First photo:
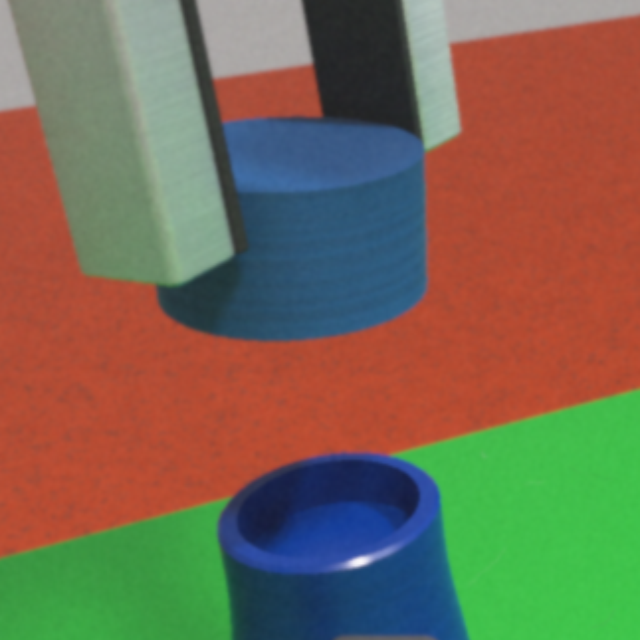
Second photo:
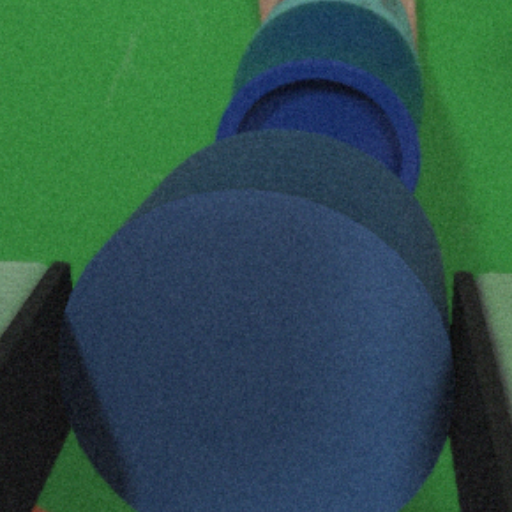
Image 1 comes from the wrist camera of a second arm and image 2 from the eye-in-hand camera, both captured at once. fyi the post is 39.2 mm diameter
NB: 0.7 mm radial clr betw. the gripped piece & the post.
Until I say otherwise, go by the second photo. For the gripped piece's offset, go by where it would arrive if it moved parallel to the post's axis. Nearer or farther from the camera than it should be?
farther
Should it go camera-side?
Yes.
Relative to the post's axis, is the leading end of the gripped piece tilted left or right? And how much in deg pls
3 deg right
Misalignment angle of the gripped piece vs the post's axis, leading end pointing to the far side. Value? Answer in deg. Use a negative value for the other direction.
3
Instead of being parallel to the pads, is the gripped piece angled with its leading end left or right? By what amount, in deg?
4 deg right
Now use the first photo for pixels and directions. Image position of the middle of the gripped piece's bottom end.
[294, 288]
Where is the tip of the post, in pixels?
[329, 505]
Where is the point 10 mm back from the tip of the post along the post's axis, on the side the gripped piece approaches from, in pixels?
[321, 455]
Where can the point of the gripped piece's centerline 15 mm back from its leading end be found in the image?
[289, 201]
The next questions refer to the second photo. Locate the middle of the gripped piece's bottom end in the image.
[285, 281]
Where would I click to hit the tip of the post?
[316, 160]
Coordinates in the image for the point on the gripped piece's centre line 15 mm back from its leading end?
[265, 339]
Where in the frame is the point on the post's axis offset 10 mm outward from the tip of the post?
[312, 182]
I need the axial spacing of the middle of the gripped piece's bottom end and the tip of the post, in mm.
41
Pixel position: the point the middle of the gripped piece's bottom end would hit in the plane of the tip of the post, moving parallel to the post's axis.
[308, 168]
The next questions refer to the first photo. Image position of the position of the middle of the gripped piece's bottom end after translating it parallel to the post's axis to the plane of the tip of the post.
[327, 499]
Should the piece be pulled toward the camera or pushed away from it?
pulled
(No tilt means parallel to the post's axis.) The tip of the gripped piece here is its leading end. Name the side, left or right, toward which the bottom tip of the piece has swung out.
left
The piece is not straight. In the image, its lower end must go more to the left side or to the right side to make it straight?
right
